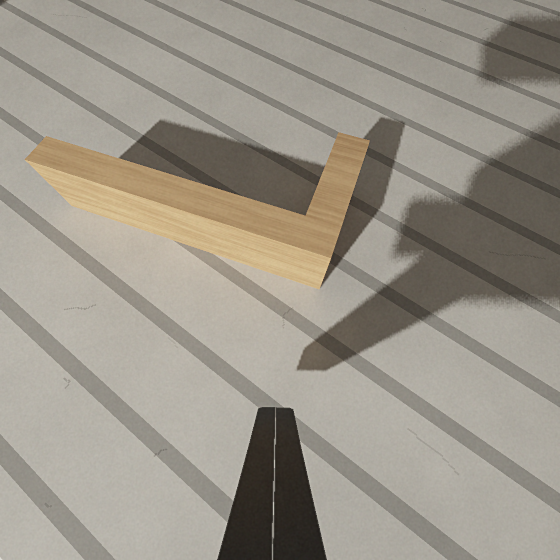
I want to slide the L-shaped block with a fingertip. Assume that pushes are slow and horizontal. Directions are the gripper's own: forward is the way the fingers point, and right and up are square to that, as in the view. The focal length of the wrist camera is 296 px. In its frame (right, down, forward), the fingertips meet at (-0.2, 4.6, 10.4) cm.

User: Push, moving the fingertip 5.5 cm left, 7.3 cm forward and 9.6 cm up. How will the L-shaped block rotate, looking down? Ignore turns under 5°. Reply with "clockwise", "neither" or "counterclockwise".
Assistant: clockwise
